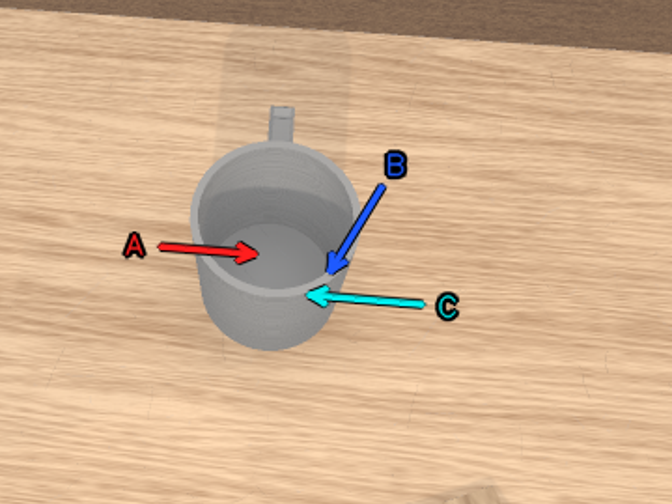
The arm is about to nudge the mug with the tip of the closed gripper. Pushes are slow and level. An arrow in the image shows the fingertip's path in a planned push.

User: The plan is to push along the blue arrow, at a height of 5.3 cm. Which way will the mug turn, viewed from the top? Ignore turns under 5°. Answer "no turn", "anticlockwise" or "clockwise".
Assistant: clockwise

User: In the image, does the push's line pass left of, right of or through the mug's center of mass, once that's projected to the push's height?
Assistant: Right of it

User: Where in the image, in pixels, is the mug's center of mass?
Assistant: (272, 245)

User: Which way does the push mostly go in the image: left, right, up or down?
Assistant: down

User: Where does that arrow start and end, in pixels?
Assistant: From (381, 186) to (330, 270)
